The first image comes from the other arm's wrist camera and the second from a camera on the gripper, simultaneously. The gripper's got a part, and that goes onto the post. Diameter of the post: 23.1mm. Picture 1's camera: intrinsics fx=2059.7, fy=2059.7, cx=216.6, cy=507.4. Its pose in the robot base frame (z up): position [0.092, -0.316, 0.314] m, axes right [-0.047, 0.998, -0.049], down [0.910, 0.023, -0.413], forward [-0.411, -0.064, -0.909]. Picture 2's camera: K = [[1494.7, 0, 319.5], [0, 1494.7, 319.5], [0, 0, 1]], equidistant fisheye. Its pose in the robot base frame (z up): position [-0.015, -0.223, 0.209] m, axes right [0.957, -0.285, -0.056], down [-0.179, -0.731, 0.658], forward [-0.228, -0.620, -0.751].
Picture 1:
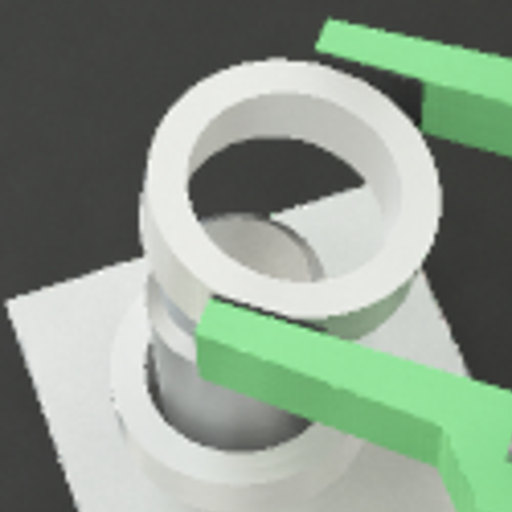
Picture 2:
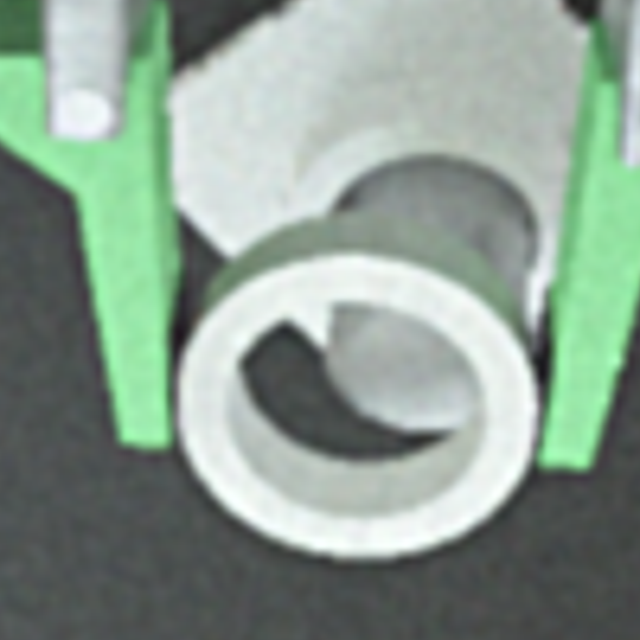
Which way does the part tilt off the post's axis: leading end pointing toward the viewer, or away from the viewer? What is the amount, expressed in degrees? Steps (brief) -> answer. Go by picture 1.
Leading end at [281, 227]
10 mm back along its center line: [294, 185]
If it were straight, that would be at [280, 182]
The difference has a component of 2.9 px toward the viewer
At about 6.96 px/mm, that's 2.9 / 6.96 = 0.4 mm
Its tail end leans asin(0.4 / 10) = 2° that way, so its leading end points away from the viewer
Answer: Away, 2°
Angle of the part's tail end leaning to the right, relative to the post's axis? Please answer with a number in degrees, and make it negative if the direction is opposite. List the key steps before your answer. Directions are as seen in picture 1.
Leading end at [281, 227]
10 mm back along its center line: [294, 185]
If it were straight, that would be at [280, 182]
The difference has a component of 14.7 px to the right
At about 8.24 px/mm, that's 14.7 / 8.24 = 1.8 mm
Its tail end leans asin(1.8 / 10) = 10° that way, so its leading end points to the left
Answer: +10
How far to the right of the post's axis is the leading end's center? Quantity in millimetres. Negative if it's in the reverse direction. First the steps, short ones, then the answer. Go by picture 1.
Leading end at [281, 227], post at [235, 282]
Gap along the axis ≈ 3.4 mm
Pushed straight on, it lands at [282, 241]
Its miss has a component of 49.4 px to the right
Scale that way ≈ 7.88 px/mm
Offset = 49.4 / 7.88 = 6.3 mm
Answer: +6.3
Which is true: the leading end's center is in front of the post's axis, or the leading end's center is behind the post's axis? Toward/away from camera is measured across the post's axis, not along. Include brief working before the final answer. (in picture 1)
Picture 1: leading end at [281, 227], post at [235, 282]
Picture 2: leading end at [361, 362], post at [430, 369]
Let g be the gap along the axis, d the offset away from picture 1's camera, and s the offset to the right in picture 1
s ≈ 6.3 mm
In picture 1 it looks 6.4 mm out along the axis: 0.51 g + 0.86 d - 0.02 s = 6.4
In picture 2 it looks -7.3 mm across the axis (right is positive): -0.95 d - 0.32 s = -7.3
Solving: g = 3.4 mm, d = 5.6 mm
Answer: Behind
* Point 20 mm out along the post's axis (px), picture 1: [228, 194]
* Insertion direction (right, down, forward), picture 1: [0.05, 0.41, 0.91]
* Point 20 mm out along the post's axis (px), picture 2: [430, 506]
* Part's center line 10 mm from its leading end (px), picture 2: [356, 415]
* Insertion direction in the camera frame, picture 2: [0.06, -0.66, 0.75]
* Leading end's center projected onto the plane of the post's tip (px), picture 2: [362, 340]
